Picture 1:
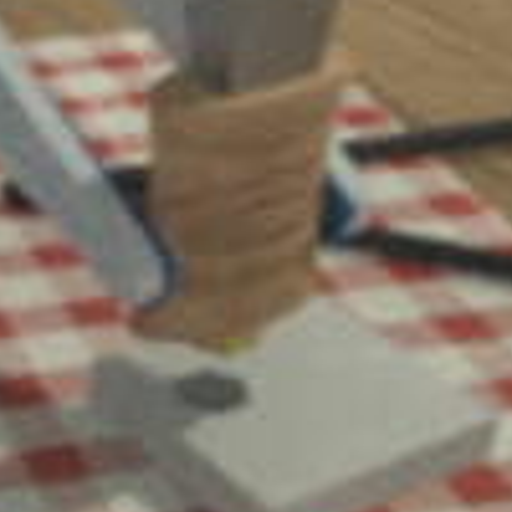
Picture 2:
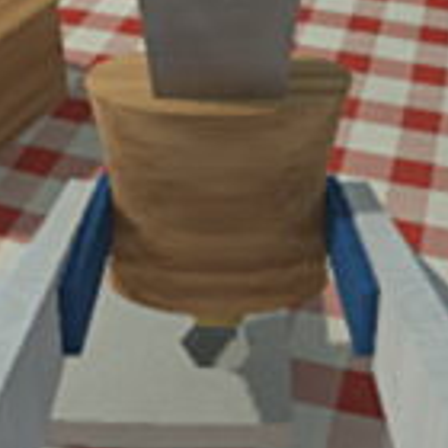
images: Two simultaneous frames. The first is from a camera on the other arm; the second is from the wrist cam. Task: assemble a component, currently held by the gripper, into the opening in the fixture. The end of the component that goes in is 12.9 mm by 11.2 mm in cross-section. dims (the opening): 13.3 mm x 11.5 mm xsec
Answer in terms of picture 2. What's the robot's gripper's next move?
It's lined up and straight, so push it straight in.
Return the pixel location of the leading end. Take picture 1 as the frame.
[219, 335]
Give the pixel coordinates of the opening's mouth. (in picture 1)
[212, 391]
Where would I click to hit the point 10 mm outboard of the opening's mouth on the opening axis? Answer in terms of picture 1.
[218, 339]
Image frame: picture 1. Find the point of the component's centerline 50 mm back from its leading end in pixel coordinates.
[257, 34]
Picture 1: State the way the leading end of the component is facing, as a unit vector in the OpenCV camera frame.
[0.01, 0.81, 0.58]
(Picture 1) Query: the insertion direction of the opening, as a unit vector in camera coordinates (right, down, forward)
[0.01, 0.81, 0.58]
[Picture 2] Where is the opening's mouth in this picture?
[218, 342]
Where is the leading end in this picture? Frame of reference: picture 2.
[218, 302]
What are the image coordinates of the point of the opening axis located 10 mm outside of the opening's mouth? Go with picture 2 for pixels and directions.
[218, 304]
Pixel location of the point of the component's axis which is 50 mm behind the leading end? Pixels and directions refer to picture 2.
[218, 38]
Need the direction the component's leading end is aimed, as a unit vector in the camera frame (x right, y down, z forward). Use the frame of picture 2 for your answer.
[-0.01, 0.84, 0.55]
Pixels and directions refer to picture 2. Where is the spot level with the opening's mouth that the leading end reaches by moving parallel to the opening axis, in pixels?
[218, 342]
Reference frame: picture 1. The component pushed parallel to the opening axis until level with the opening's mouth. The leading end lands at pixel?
[212, 391]
